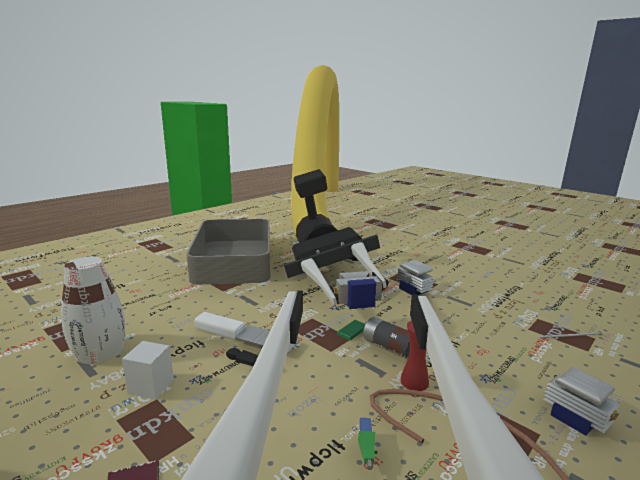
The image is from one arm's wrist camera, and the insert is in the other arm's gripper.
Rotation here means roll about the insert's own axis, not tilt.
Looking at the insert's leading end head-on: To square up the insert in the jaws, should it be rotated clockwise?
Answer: no
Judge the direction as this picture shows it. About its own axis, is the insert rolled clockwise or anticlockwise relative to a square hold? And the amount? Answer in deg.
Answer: 15 deg clockwise
